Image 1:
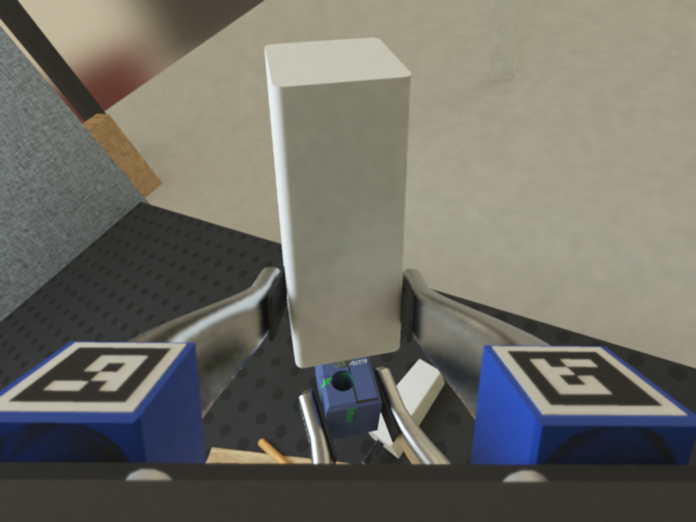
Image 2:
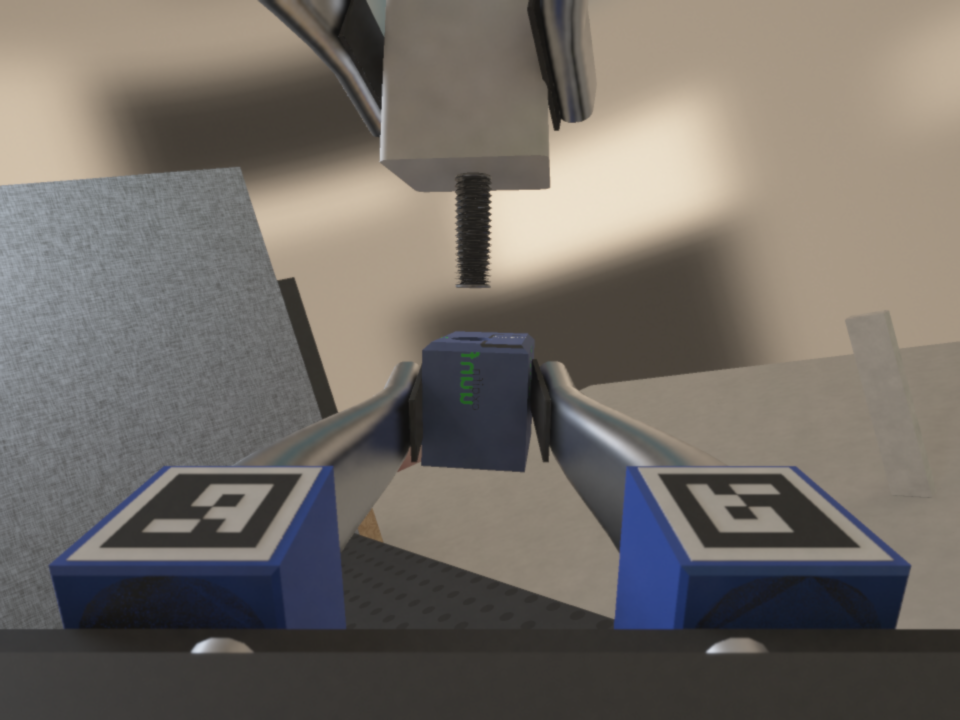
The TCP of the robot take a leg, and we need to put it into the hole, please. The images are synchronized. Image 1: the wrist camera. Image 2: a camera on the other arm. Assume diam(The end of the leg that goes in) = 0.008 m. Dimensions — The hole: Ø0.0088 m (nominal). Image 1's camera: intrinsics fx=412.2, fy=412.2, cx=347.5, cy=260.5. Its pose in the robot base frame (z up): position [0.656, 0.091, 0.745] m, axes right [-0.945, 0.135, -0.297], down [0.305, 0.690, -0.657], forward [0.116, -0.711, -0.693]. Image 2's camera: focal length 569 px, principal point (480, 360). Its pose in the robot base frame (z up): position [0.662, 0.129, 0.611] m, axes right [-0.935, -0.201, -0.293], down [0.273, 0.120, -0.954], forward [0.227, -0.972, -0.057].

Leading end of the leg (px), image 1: (341, 359)
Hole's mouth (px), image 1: (342, 380)
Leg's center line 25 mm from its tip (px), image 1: (339, 314)
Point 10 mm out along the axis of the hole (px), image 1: (343, 366)
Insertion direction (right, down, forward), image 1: [-0.02, 0.72, 0.69]
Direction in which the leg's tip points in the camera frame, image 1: [0.01, 0.73, 0.68]
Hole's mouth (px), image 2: (471, 338)
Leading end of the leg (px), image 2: (473, 287)
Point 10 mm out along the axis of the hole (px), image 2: (472, 291)
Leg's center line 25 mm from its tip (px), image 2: (473, 167)
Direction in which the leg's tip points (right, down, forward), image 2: [0.00, 0.99, 0.10]
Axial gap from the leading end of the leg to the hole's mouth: 10.7 mm
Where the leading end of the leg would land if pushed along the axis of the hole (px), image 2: (472, 337)
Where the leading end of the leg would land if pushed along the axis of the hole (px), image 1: (340, 374)
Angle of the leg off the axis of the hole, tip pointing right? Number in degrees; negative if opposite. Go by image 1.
1
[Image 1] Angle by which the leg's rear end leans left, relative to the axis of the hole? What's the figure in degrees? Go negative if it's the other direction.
1
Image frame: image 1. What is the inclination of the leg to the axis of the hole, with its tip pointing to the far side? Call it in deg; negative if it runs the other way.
-1
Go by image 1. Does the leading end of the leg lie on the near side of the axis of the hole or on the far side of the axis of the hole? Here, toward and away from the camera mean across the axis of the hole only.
Far side
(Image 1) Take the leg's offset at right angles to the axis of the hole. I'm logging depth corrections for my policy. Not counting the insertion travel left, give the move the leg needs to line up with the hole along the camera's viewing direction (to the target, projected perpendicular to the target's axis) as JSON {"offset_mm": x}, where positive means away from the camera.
{"offset_mm": -2.4}
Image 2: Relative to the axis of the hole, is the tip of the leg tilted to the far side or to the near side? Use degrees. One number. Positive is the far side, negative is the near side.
-1
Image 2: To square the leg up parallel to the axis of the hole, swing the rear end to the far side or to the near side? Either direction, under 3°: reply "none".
none
